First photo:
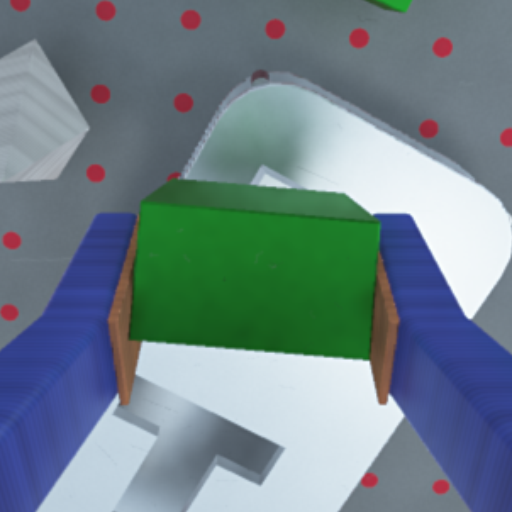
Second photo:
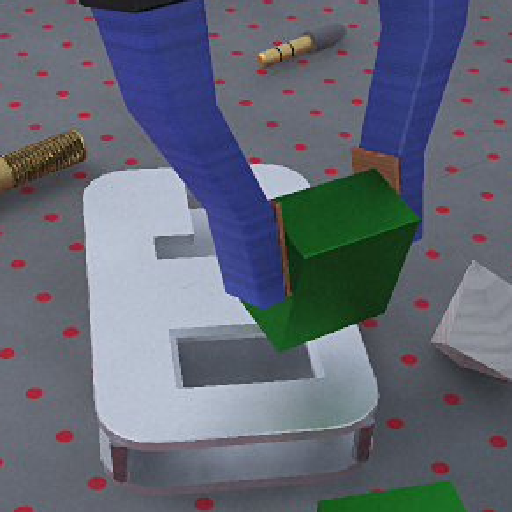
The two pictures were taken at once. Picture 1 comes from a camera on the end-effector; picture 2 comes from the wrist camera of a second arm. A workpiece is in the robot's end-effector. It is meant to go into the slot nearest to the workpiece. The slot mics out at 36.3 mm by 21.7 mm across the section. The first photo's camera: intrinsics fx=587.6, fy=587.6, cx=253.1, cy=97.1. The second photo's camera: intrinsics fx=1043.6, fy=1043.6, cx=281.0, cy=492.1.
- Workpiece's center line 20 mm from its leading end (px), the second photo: (329, 252)

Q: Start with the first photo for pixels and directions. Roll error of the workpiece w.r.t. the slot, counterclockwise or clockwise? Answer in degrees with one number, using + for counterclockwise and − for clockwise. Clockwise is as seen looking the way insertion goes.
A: 25

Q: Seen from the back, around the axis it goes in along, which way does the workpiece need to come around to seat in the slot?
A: Clockwise
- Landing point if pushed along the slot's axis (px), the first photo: (254, 203)
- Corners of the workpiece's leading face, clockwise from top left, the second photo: (239, 300), (344, 264), (384, 314), (278, 353)
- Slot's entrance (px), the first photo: (310, 252)
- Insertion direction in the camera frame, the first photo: [0.00, -0.19, 0.98]
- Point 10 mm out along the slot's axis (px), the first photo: (315, 273)

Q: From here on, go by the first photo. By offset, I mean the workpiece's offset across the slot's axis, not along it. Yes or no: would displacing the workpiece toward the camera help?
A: No

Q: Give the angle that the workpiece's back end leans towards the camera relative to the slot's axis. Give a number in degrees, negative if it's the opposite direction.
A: 13

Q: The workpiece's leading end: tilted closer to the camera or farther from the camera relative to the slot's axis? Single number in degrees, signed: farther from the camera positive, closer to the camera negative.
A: 13
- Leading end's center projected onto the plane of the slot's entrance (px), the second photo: (308, 357)
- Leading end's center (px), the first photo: (254, 234)
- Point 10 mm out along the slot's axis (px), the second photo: (245, 323)

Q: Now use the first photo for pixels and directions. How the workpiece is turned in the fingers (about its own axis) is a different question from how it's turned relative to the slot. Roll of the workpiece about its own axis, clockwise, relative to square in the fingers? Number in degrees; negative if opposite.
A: 5
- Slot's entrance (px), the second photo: (245, 352)
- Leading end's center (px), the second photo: (312, 307)

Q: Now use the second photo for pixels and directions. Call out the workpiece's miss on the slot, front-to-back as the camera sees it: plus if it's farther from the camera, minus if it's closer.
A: -0.8 mm

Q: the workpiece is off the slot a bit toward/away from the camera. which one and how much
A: toward, 0.8 mm

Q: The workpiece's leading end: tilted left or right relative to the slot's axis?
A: Left

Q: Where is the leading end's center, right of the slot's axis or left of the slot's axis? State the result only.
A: Right

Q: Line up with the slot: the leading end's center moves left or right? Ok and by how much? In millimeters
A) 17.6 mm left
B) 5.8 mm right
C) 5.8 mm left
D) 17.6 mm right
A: A
